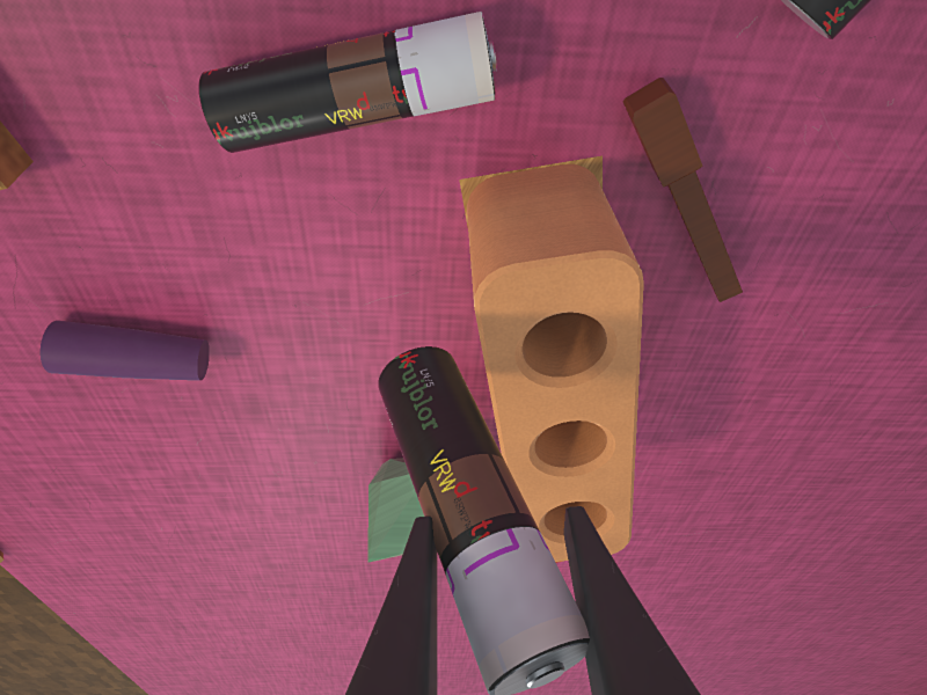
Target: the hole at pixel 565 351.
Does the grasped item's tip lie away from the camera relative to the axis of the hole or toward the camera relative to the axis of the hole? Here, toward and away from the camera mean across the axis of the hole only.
toward

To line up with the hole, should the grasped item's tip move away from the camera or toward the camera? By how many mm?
away, 6.9 mm

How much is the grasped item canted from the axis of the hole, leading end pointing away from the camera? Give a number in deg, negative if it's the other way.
-8

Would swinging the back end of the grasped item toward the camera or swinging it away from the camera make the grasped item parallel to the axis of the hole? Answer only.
toward

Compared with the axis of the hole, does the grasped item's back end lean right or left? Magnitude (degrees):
right, 18°

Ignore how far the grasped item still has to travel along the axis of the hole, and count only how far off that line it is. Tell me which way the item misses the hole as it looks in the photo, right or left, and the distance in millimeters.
Left, 35.6 millimeters
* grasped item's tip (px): [416, 375]
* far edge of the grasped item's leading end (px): [421, 399]
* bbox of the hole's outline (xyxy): [523, 317, 608, 382]
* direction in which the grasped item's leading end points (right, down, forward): [-0.35, -0.67, 0.65]
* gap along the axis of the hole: 10.4 mm
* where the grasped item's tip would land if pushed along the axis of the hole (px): [418, 345]
